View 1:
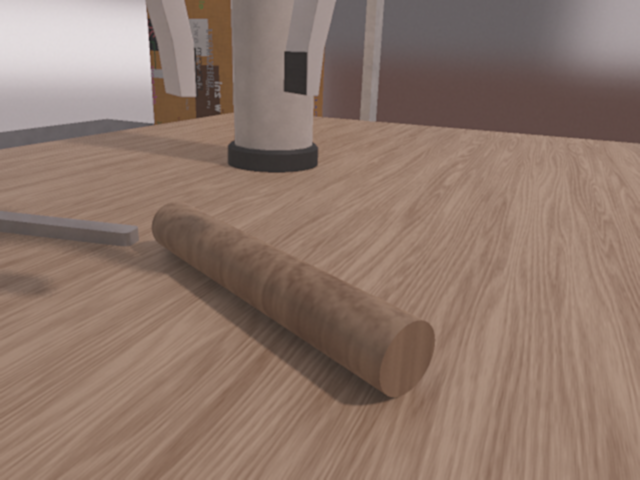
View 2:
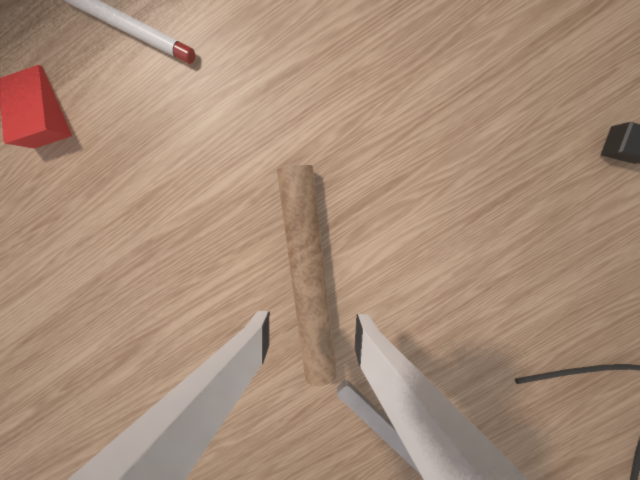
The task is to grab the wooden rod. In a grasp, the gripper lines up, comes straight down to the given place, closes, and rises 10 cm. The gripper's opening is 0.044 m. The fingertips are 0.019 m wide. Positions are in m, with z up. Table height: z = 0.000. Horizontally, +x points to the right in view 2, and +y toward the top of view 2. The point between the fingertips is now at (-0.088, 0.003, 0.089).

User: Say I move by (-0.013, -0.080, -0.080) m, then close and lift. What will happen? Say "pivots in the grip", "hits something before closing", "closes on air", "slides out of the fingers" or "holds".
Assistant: hits something before closing

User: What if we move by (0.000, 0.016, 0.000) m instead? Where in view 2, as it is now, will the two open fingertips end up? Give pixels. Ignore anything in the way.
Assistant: (268, 299) and (356, 302)

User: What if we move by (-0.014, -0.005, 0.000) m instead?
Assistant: (242, 337) and (328, 339)

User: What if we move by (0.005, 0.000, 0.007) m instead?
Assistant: (277, 334) and (367, 337)

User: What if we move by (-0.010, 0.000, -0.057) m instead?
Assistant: (268, 290) and (329, 292)
